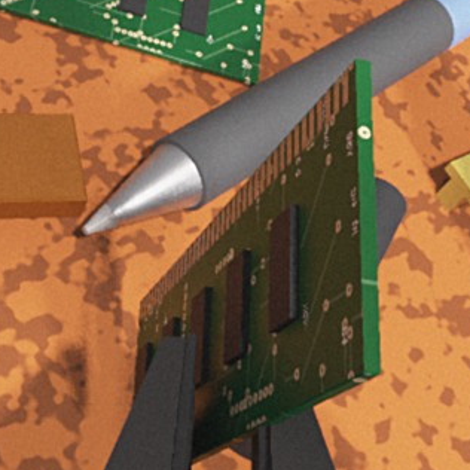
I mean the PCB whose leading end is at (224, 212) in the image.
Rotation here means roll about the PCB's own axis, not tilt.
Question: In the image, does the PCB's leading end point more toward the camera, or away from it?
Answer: away
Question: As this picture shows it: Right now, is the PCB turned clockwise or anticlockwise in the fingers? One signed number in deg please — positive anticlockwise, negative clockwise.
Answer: -19
